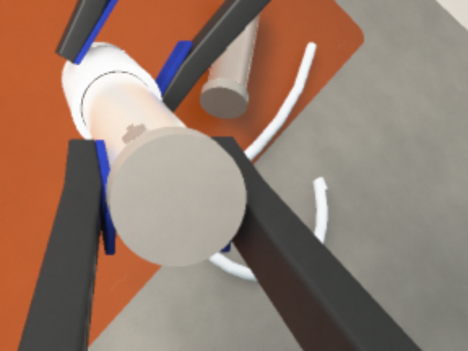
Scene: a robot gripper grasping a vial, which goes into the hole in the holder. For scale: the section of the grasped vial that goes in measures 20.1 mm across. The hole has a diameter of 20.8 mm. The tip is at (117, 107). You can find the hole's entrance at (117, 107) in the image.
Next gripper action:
It's lined up and straight, so slide it straight in.
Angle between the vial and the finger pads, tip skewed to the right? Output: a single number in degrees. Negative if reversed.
0
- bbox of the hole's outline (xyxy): [80, 70, 153, 143]
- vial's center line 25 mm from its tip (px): (129, 126)
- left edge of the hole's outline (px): (80, 107)
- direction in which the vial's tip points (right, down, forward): [-0.05, -0.15, 0.99]
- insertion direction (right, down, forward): [-0.05, -0.15, 0.99]
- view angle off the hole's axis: 13°
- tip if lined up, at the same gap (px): (117, 107)
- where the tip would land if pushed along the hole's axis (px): (117, 107)
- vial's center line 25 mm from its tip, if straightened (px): (130, 126)
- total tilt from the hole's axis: 0°
